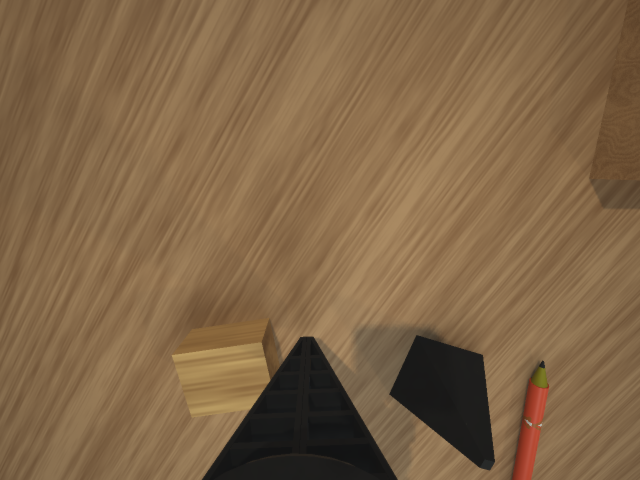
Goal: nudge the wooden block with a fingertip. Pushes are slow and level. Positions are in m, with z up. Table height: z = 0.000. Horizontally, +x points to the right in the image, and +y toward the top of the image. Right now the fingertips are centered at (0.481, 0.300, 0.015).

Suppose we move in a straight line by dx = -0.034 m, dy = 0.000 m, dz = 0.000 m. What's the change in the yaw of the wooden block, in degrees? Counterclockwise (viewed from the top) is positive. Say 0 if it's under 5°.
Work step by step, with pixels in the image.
The push goes from (307, 348) to (253, 348).
In the image, it goes mostly left.
The center of mass is at (232, 365).
The push's line passes above the center of mass.
Pushing left, above the center of mass, turns it counterclockwise.
Answer: 6
